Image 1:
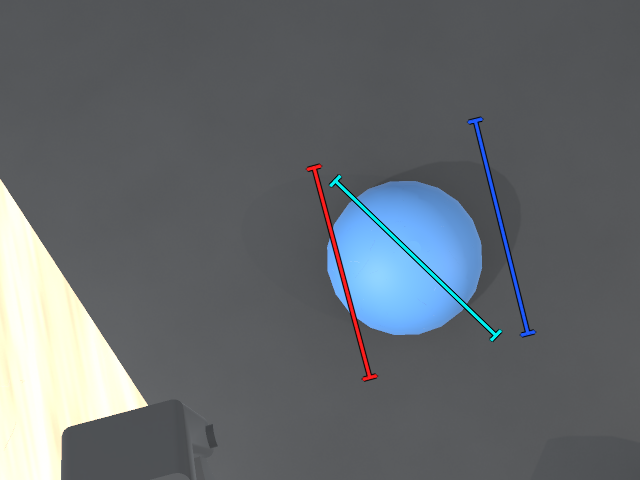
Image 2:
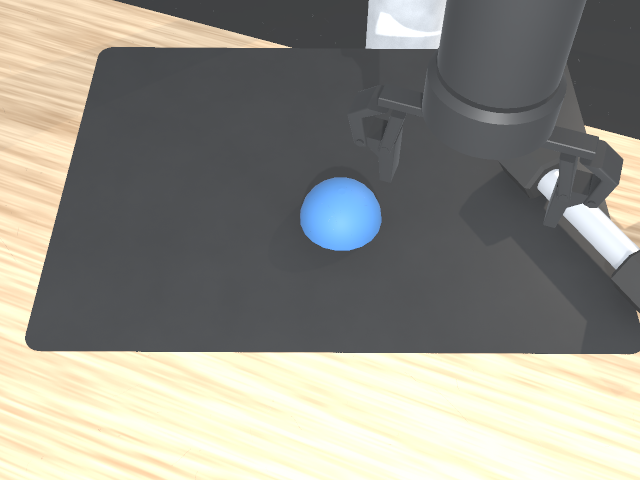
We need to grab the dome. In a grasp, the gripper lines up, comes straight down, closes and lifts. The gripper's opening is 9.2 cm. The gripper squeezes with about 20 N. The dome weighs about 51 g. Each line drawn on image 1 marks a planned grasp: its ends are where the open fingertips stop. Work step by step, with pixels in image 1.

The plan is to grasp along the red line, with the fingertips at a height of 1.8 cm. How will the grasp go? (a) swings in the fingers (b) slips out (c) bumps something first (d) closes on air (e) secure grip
Open fingertips: [314, 167] and [369, 377]
Way in: clear.
The fingers overlap it by 1.0 cm from their tips.
They meet a corner or a slope.
That's too steep for friction to hold.
Answer: b
